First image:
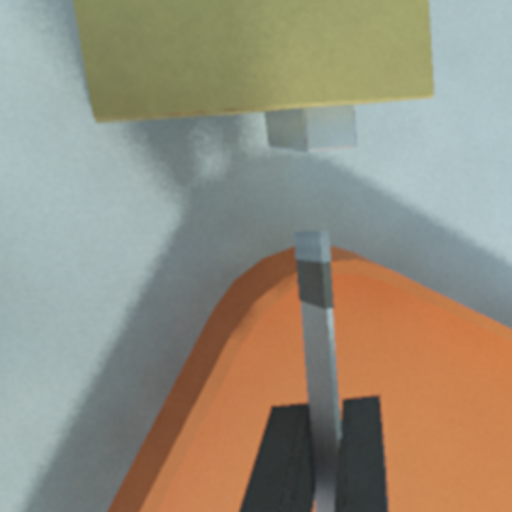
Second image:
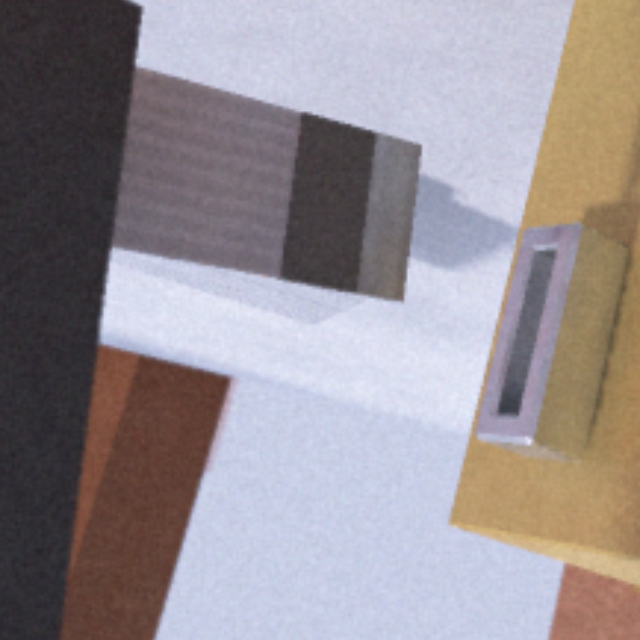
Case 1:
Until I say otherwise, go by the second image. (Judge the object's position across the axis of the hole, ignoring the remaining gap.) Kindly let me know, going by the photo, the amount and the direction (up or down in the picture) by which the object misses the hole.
Up, 3.6 mm
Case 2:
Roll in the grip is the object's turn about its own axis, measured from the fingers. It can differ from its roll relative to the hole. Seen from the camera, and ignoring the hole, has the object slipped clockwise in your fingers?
Yes
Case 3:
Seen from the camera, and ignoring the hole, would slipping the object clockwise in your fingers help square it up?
No
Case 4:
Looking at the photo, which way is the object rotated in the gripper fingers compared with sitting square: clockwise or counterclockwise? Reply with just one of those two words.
clockwise
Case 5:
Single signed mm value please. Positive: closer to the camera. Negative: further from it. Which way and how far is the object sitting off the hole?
-1.2
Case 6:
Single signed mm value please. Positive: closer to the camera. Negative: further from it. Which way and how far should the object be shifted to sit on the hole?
1.2
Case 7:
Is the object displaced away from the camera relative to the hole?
Yes
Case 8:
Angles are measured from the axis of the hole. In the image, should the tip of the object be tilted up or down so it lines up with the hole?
down
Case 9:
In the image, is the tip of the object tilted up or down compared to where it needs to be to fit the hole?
up
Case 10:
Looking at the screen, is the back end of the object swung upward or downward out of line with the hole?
downward
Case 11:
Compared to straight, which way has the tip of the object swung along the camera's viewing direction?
Away from the camera
